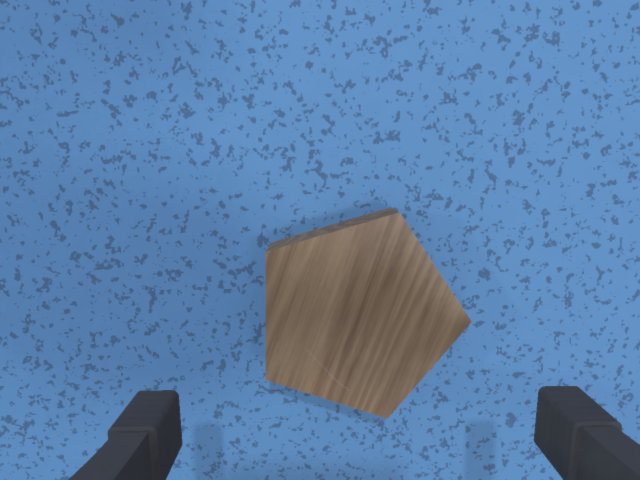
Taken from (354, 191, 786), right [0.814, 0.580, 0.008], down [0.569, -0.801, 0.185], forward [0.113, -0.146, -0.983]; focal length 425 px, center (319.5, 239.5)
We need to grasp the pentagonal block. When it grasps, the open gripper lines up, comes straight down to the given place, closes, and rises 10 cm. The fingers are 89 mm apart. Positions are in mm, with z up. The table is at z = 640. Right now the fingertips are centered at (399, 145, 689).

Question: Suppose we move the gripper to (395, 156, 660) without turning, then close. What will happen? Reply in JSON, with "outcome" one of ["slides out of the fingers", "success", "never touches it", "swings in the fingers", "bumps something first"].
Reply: {"outcome": "never touches it"}
